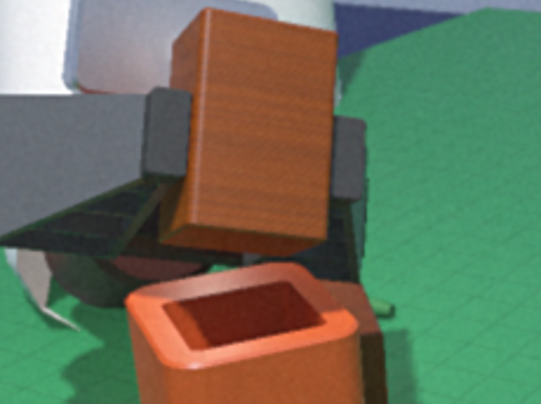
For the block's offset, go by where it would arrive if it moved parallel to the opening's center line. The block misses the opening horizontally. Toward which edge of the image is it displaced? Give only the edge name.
right

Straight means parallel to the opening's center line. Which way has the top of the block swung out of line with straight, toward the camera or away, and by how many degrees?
Away from the camera, 28°

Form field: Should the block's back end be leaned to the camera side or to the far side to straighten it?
The back end should be leaned 28° to the camera side.

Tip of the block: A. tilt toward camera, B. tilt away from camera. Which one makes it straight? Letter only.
B

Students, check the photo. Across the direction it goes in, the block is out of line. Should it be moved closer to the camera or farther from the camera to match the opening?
Farther

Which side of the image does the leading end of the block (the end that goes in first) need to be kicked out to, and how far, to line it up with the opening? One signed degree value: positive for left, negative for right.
-10°

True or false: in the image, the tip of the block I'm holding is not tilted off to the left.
False

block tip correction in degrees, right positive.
10
